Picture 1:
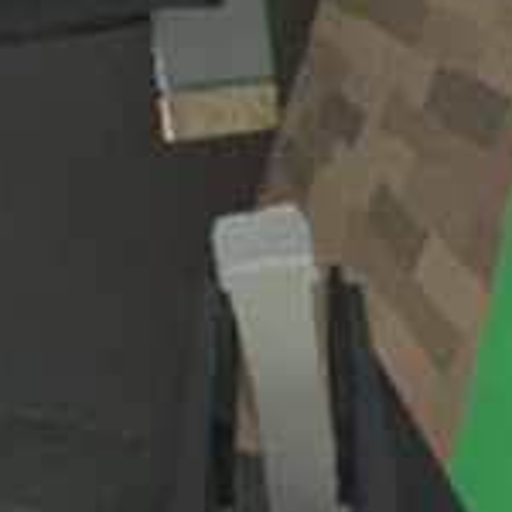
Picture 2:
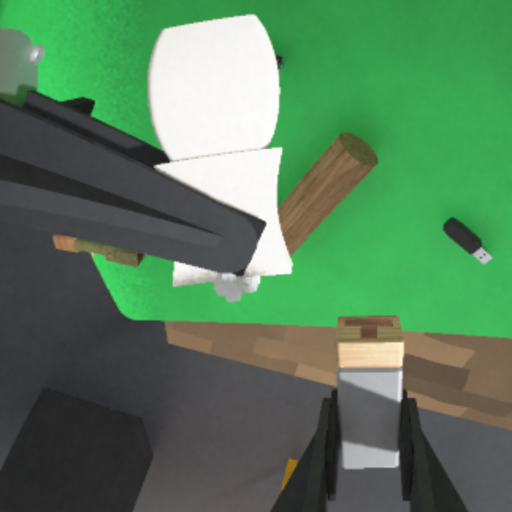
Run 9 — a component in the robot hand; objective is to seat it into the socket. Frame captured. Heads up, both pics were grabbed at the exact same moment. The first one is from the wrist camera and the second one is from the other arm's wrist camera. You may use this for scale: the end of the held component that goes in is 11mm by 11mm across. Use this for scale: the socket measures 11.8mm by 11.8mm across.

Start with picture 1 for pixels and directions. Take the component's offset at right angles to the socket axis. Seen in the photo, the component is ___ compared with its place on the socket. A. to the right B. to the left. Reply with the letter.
A

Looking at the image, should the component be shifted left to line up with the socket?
Yes

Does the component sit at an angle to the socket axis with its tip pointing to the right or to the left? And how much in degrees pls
Left, 3 deg

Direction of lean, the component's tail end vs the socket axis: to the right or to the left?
Right

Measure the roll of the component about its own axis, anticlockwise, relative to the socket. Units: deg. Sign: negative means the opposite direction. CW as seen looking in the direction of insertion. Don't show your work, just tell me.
6

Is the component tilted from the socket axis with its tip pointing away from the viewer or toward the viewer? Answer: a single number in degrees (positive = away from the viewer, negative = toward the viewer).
2

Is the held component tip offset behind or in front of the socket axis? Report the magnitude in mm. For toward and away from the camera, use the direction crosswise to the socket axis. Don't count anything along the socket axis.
In front, 31.5 mm

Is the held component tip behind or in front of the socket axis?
In front

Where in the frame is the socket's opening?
(221, 133)

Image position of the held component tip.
(256, 212)

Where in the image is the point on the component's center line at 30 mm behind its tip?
(298, 453)

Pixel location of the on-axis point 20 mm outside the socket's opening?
(237, 266)

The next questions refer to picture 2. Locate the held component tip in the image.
(236, 295)

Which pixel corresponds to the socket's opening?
(369, 328)

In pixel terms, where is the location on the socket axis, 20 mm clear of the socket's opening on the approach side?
(368, 248)

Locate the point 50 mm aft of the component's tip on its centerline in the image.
(213, 84)

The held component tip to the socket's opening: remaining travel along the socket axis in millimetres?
9.4 mm

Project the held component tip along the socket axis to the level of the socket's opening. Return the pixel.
(240, 330)

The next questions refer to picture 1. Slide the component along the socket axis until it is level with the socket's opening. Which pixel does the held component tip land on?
(246, 134)

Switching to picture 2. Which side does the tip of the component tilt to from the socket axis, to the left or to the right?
Right
